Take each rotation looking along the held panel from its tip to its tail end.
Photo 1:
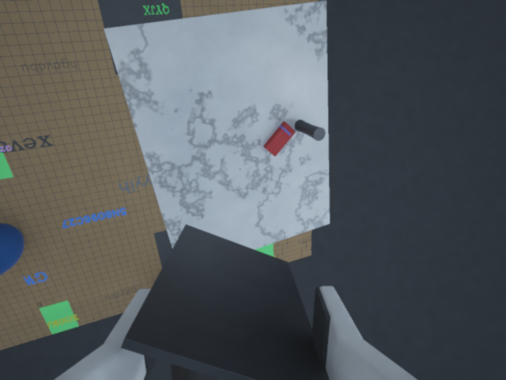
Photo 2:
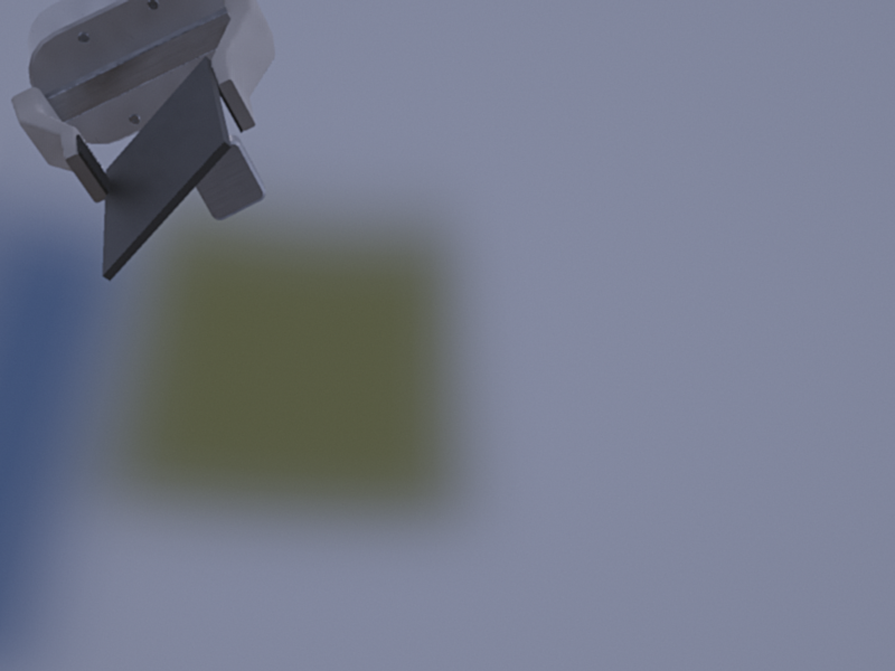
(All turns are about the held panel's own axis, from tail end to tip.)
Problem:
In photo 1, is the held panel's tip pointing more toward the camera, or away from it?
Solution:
Away
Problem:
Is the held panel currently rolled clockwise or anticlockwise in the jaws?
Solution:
Anticlockwise
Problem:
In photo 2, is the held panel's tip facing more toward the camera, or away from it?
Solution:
Toward
